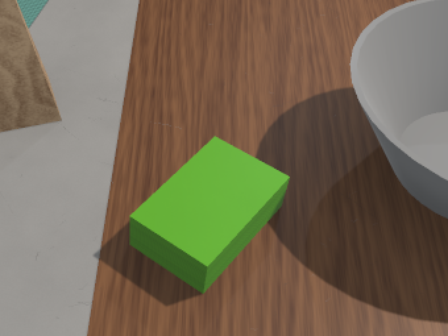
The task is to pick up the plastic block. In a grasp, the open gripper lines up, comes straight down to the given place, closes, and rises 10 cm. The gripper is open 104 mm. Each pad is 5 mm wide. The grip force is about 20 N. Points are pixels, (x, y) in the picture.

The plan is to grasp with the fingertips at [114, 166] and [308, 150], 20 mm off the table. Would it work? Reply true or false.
false
